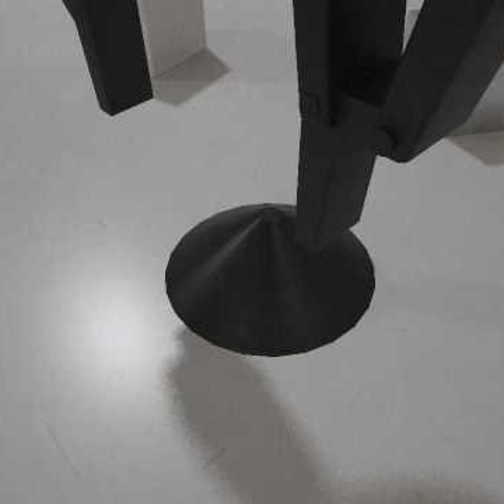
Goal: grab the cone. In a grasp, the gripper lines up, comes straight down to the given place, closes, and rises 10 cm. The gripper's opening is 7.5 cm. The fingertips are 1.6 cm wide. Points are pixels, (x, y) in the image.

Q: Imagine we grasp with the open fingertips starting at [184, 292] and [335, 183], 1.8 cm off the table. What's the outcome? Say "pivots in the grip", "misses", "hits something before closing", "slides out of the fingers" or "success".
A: slides out of the fingers
